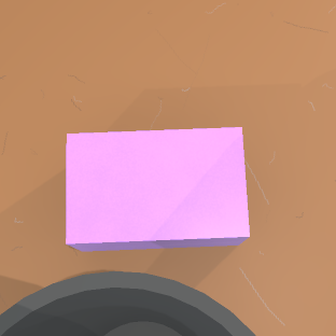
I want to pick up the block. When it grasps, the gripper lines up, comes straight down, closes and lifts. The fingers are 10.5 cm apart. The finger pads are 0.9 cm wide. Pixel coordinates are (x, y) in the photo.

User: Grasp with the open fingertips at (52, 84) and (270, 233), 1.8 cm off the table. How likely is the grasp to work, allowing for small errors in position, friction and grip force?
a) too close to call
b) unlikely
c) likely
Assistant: a
